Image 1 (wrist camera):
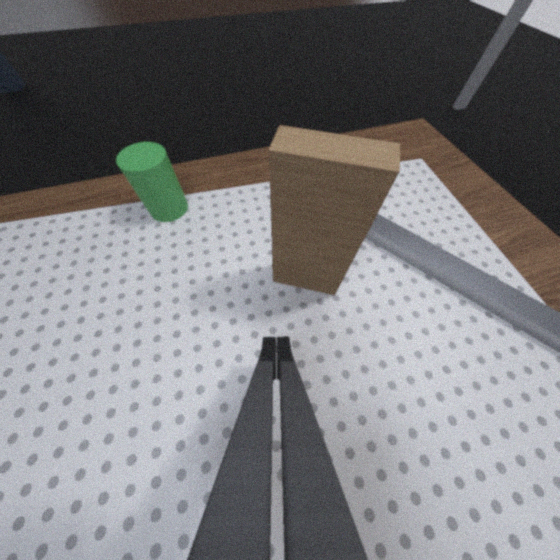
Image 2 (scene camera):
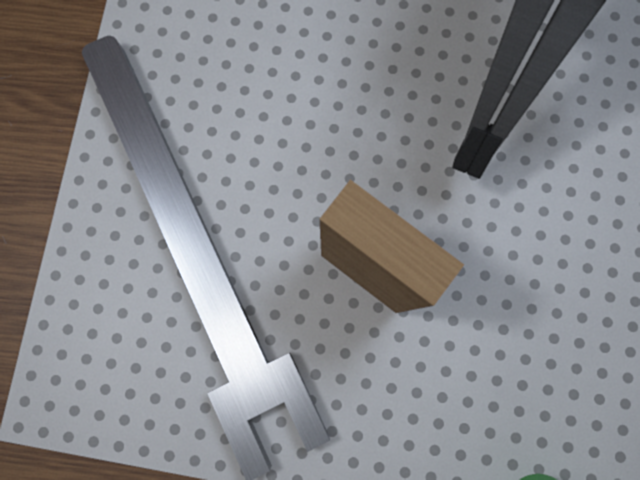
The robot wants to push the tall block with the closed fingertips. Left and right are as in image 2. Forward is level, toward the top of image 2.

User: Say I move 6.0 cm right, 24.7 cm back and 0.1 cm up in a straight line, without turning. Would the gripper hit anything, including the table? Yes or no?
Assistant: Yes
